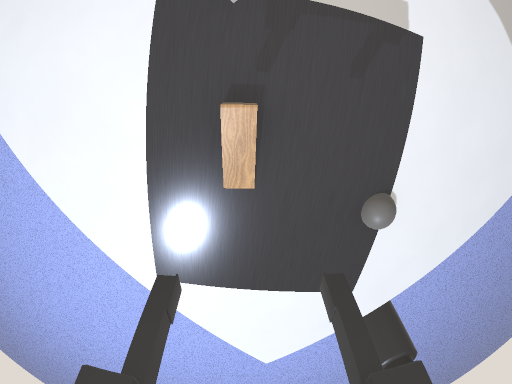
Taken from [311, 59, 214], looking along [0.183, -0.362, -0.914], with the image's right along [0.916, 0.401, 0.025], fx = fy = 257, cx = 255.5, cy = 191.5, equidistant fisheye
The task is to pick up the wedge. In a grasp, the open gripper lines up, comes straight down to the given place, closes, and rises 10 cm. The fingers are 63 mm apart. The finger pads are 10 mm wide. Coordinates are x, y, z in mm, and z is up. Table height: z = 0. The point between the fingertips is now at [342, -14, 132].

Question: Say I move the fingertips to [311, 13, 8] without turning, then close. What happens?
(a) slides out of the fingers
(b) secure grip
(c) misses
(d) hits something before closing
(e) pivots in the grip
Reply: b

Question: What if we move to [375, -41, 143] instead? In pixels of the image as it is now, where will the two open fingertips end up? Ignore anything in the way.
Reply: [227, 348] and [347, 340]

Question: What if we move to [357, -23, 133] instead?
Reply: [205, 305] and [336, 300]

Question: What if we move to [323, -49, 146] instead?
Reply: [124, 329] and [251, 339]

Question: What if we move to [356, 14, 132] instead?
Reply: [229, 244] and [379, 239]
